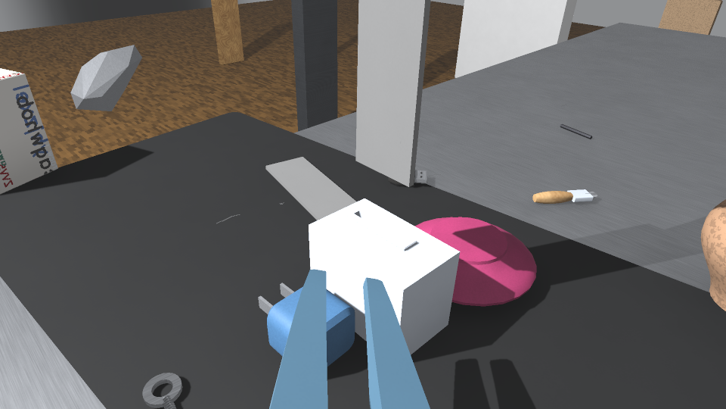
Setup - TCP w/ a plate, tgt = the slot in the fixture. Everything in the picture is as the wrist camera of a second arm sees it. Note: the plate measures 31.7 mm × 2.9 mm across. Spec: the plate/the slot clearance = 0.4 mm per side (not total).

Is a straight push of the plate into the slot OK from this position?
Yes. It's lined up and straight, so guide it straight in.
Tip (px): [383, 172]
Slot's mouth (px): [380, 226]
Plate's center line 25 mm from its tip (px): [386, 117]
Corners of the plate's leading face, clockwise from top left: [355, 161], [360, 159], [413, 185], [408, 187]
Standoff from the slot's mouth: 27.9 mm
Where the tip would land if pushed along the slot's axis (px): [380, 226]
